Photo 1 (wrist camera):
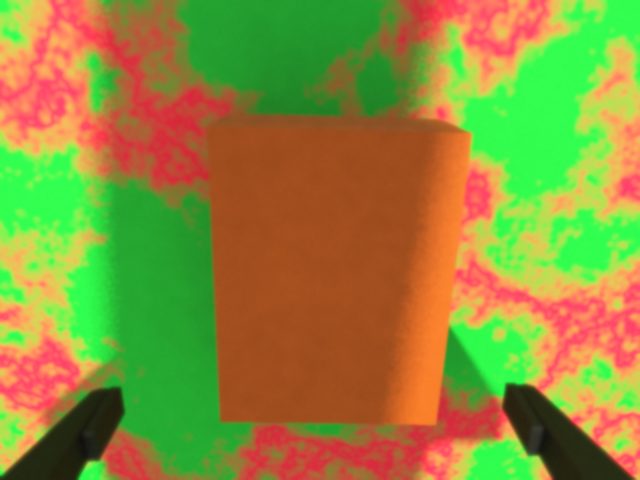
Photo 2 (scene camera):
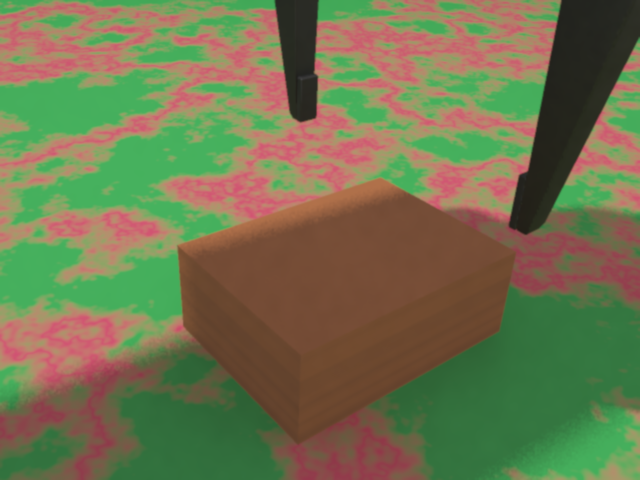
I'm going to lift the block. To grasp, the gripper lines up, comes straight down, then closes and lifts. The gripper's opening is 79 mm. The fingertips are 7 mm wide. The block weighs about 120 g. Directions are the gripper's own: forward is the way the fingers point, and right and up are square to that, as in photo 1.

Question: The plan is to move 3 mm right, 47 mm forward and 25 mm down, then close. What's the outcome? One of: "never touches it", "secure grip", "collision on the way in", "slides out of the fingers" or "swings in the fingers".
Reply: secure grip

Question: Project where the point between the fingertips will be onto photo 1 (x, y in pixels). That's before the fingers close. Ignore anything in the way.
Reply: (324, 370)
